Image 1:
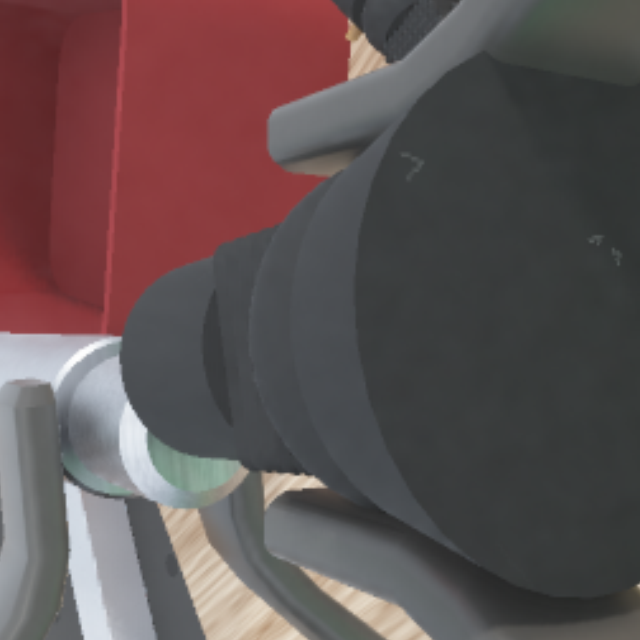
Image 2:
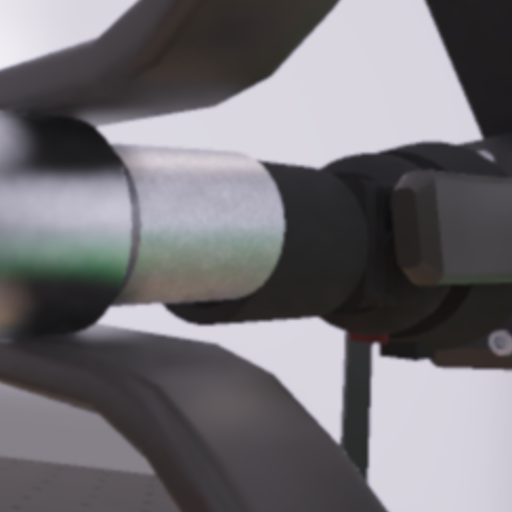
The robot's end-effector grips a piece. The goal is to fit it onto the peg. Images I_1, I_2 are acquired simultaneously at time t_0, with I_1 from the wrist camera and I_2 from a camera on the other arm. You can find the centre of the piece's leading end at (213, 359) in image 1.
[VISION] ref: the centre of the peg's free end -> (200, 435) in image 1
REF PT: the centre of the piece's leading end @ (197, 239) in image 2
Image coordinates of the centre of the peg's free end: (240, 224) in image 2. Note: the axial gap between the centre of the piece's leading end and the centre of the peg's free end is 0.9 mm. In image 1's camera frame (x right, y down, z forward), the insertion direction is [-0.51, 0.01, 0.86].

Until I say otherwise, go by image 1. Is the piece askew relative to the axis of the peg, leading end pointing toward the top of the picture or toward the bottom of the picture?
Down

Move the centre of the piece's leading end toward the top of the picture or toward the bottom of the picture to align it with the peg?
Down

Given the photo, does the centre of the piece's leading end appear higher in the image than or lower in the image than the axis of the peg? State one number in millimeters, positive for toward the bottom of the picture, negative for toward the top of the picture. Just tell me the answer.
-7.5
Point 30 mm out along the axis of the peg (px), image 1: (365, 473)
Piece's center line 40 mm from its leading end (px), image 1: (479, 326)
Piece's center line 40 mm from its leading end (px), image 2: (389, 244)
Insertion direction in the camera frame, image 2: [-0.83, -0.01, -0.56]
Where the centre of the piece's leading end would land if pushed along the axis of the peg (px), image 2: (191, 239)
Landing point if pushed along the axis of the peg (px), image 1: (209, 359)
